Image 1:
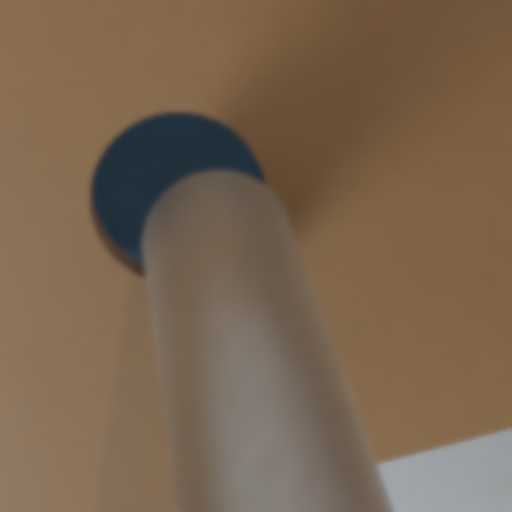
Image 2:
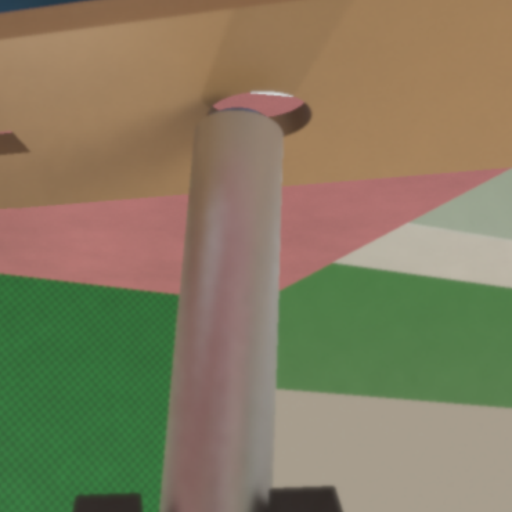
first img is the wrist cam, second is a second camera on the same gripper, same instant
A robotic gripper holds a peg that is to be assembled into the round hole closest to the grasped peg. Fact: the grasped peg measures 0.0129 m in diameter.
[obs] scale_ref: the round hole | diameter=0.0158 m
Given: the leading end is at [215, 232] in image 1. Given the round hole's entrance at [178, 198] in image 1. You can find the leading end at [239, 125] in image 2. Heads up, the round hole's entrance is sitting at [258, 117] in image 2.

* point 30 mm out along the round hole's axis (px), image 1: [174, 306]
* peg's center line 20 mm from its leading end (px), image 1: [239, 332]
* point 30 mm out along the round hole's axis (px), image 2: [265, 312]
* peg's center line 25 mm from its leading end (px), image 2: [229, 282]
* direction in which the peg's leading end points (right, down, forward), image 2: [0.09, -0.87, 0.49]
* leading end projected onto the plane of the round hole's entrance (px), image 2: [238, 109]
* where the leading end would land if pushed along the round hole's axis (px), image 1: [214, 224]

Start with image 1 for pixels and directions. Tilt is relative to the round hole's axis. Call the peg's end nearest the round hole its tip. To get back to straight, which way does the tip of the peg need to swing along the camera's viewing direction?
Away from the camera

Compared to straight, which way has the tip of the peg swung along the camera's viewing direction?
Toward the camera

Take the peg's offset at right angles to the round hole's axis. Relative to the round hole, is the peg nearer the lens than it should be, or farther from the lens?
Farther

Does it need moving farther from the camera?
No.

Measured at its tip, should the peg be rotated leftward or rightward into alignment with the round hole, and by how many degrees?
Rightward, 5°

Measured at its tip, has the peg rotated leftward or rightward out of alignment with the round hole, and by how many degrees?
Leftward, 5°

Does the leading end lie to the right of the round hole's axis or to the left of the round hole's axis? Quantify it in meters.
0.0032 m right

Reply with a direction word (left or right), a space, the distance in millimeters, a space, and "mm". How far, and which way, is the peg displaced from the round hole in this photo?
right 3.2 mm
